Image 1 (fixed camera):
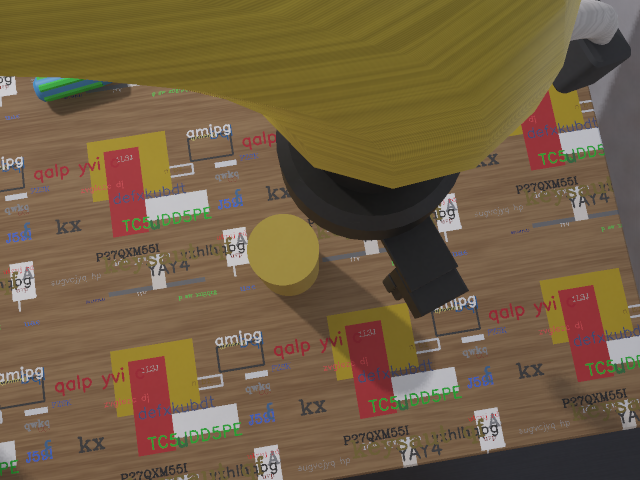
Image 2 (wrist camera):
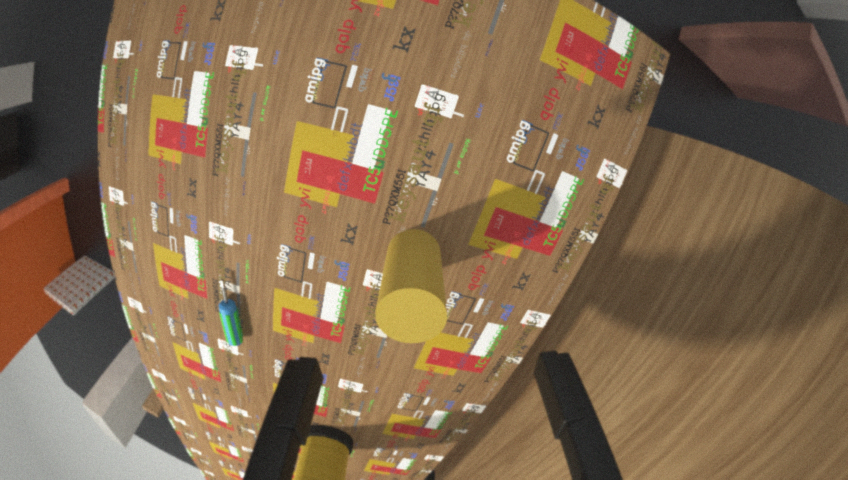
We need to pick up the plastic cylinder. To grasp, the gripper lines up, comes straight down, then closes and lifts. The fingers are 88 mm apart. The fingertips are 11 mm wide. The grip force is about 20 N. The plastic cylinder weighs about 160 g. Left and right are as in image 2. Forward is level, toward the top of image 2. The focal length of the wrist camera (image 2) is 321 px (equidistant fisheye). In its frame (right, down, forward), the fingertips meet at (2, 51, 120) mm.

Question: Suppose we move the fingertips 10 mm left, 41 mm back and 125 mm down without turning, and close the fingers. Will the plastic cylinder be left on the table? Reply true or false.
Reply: false

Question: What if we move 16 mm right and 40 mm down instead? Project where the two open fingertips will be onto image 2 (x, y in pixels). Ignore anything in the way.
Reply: (371, 309) and (543, 302)

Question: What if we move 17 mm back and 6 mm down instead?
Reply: (331, 382) and (524, 377)

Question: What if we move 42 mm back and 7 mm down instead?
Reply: (341, 411) and (514, 407)

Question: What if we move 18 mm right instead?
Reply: (363, 370) and (574, 358)
